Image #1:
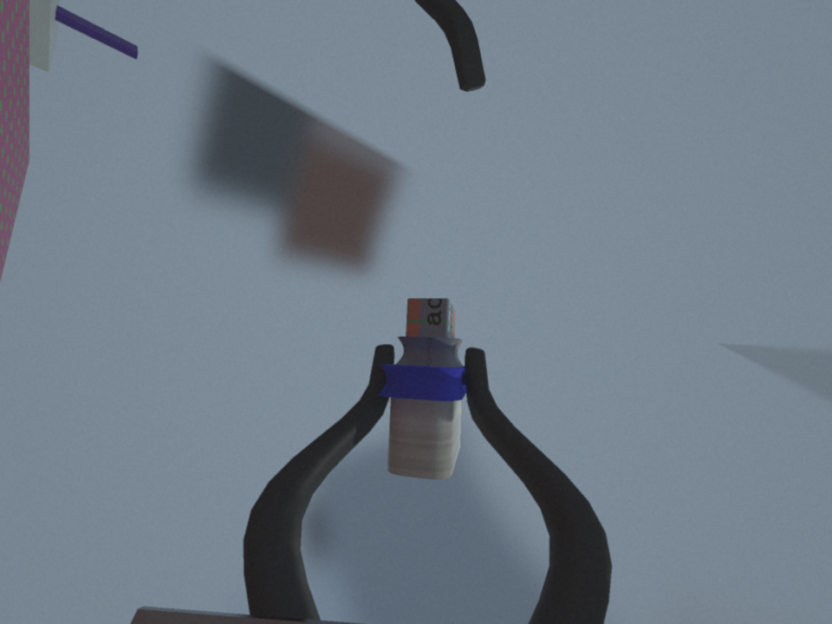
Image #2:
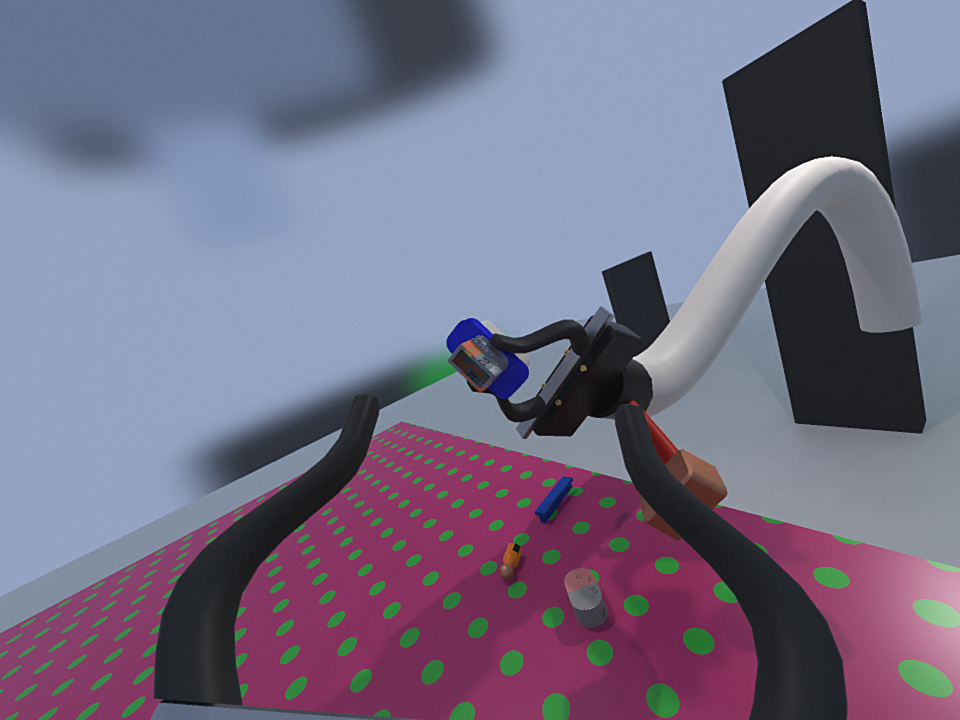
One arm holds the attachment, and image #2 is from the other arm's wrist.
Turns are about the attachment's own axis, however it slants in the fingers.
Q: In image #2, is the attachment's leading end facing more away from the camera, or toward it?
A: Toward
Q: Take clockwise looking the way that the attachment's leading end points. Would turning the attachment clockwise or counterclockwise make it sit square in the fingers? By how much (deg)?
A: 10° clockwise
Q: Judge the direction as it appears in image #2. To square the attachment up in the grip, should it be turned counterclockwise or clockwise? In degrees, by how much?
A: 10° counterclockwise
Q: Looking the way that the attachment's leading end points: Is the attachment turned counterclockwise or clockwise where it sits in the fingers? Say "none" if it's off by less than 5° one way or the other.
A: Counterclockwise
